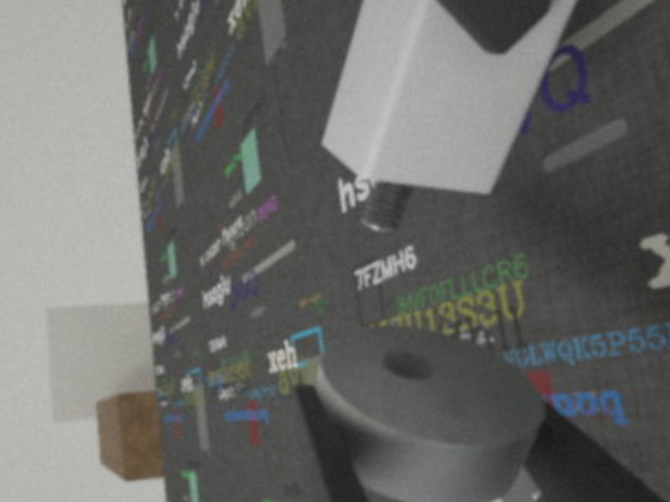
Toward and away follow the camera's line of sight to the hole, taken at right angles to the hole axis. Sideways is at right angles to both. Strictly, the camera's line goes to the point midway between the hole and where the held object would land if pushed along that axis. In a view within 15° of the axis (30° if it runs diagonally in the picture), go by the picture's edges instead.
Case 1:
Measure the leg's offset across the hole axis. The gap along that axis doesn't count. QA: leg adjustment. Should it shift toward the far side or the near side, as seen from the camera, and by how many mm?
Near side, 32.0 mm
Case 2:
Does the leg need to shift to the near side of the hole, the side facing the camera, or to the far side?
near
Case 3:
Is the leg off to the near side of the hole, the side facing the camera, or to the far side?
far
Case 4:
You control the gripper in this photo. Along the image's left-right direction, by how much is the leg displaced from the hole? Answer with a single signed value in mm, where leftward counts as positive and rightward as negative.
+14.2 mm
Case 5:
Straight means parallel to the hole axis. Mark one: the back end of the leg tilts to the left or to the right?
right
